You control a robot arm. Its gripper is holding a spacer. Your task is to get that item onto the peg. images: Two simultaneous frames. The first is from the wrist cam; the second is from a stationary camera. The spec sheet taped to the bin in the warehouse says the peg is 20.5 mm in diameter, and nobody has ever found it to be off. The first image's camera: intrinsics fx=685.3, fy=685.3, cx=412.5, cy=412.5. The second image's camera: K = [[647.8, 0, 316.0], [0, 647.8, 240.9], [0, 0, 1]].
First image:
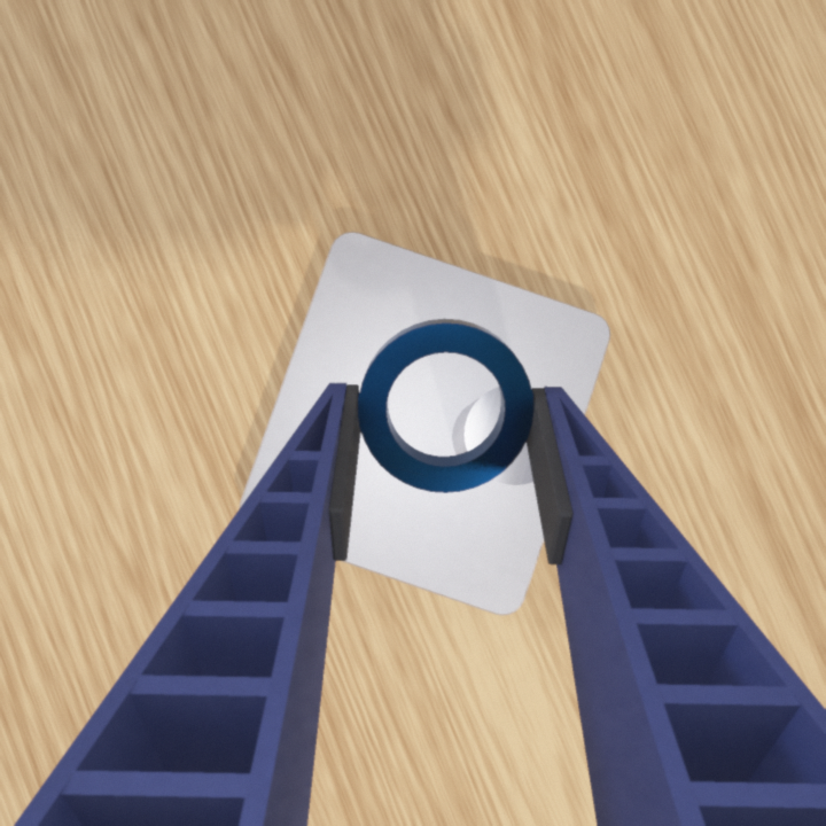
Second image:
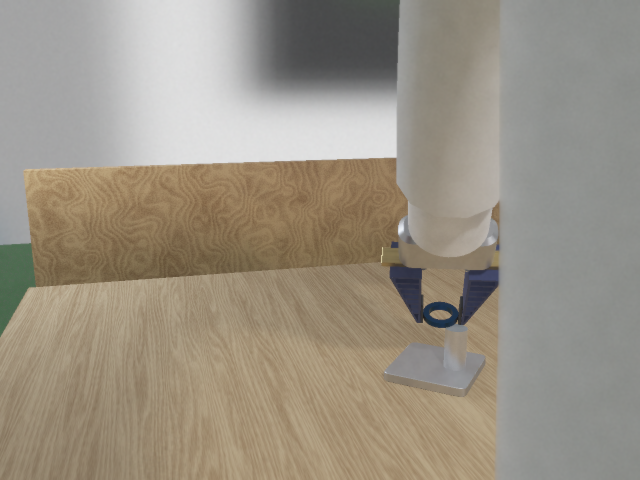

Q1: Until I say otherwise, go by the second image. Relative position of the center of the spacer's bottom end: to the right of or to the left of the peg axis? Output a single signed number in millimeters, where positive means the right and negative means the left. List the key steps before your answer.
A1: Leading end at [440, 317], peg at [456, 327]
Gap along the axis ≈ 7.7 mm
Pushed straight on, it lands at [440, 324]
Its miss has a component of 16.6 px to the left
Scale that way ≈ 1.09 px/mm
Offset = 16.6 / 1.09 = 15.2 mm
Answer: -15.2
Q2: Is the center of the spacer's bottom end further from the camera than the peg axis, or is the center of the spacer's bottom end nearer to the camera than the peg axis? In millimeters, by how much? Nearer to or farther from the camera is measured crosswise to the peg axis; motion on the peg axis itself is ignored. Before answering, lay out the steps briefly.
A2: Leading end at [440, 317], peg at [456, 327]
Gap along the axis ≈ 7.7 mm
Pushed straight on, it lands at [440, 324]
Its miss has a component of 1.9 px further from the camera
Scale that way ≈ 0.38 px/mm
Offset = 1.9 / 0.38 = 5.0 mm
Answer: 5.0 mm further
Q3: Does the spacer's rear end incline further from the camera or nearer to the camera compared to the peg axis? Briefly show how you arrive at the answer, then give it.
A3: If it were straight, the spacer would be seen about 70° from end-on
It's seen about 51° from end-on
Its rear end leans 70 - 51 = 19° nearer to the camera, so its leading end points further from the camera
Answer: nearer
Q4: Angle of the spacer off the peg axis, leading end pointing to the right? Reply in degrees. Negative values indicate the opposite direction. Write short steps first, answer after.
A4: Leading end at [440, 317]
10 mm back along its center line: [440, 308]
If it were straight, that would be at [440, 307]
The difference has a component of 0.1 px to the right
At about 1.09 px/mm, that's 0.1 / 1.09 = 0.1 mm
Its rear end leans asin(0.1 / 10) = 1° that way, so its leading end points to the left
Answer: -1
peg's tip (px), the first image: [515, 434]
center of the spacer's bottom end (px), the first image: [444, 402]
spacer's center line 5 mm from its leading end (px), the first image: [445, 409]
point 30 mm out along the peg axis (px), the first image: [545, 430]
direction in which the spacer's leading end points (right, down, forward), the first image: [0.01, -0.27, 0.96]
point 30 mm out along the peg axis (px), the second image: [458, 297]
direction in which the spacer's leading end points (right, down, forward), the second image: [0.06, 0.85, 0.53]
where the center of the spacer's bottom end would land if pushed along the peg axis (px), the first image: [442, 405]
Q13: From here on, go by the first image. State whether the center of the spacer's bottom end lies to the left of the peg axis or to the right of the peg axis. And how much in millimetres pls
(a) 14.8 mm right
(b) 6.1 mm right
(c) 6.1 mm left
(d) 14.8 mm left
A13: d
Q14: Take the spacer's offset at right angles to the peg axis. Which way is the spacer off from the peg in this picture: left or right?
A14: left
